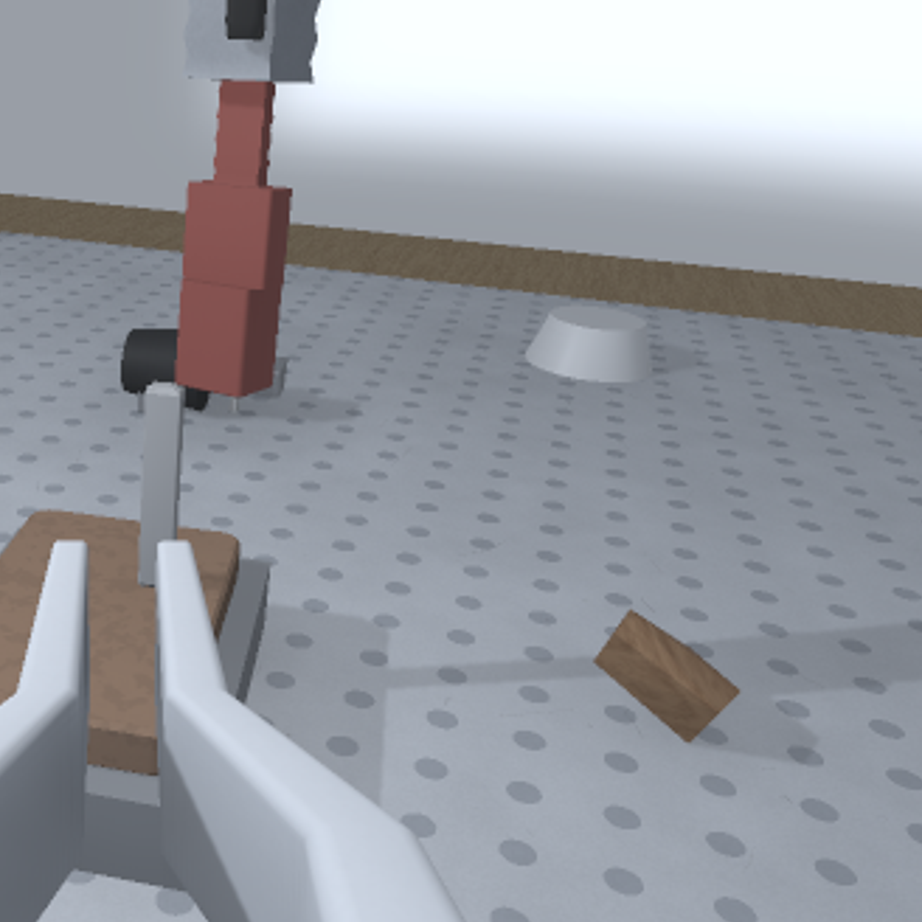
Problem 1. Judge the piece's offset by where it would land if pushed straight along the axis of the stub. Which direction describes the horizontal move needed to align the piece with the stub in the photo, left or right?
Left

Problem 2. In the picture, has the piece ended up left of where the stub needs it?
No

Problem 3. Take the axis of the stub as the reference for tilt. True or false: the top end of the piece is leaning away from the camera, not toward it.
True
